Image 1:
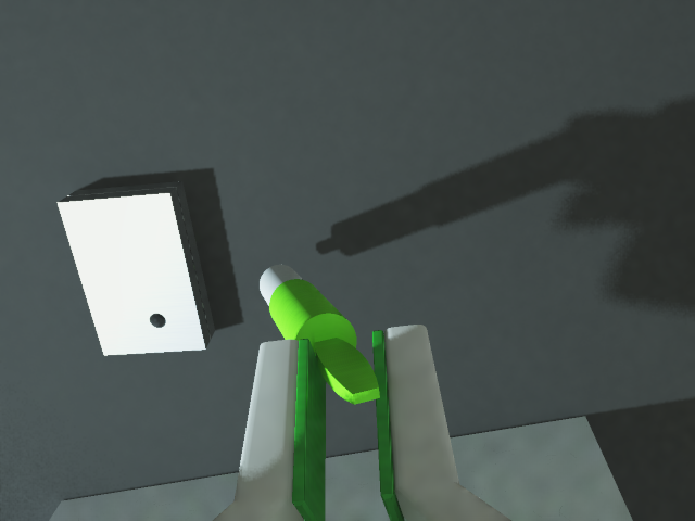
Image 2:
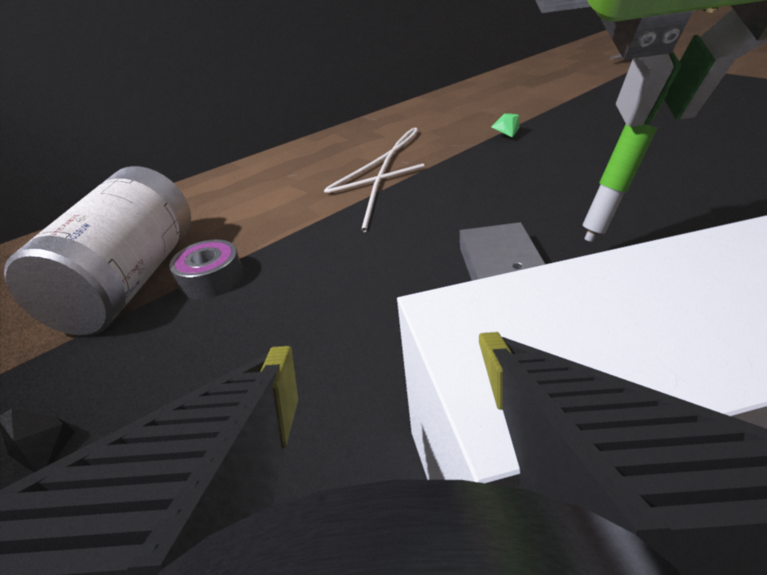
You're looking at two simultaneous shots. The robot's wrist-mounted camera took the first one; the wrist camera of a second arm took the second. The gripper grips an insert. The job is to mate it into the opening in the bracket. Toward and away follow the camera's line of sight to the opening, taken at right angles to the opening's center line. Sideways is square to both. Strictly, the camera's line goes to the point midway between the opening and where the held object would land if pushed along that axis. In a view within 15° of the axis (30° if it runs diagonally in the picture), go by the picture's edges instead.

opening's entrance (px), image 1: [157, 320]
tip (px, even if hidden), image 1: [275, 279]
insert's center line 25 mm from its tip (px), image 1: [294, 303]
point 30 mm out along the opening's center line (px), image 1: [115, 381]
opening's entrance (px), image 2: [517, 266]
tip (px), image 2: [588, 240]
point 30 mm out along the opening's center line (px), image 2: [521, 206]
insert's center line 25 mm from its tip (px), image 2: [612, 188]
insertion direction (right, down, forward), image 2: [0.10, 0.79, 0.60]
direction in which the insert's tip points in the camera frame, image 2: [-0.26, 0.87, 0.43]
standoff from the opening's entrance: 1.6 mm
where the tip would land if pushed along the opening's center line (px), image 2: [588, 243]
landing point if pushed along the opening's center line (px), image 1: [276, 276]
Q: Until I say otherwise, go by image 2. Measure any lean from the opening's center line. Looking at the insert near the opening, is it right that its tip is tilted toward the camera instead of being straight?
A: Yes
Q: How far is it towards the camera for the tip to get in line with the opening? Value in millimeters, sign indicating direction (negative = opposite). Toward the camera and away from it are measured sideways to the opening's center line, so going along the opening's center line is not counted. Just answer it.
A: 23.9
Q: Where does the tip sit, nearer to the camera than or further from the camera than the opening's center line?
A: further
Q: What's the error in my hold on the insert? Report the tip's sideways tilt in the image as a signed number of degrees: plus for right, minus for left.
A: -16°
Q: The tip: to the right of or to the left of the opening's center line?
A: right
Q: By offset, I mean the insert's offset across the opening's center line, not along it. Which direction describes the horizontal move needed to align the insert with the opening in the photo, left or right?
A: Left
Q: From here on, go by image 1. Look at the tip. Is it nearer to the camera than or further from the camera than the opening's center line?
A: nearer
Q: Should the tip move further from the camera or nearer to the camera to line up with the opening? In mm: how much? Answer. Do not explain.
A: 30.4 mm further
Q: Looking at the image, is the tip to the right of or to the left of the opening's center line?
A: right
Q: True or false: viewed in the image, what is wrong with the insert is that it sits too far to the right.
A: True
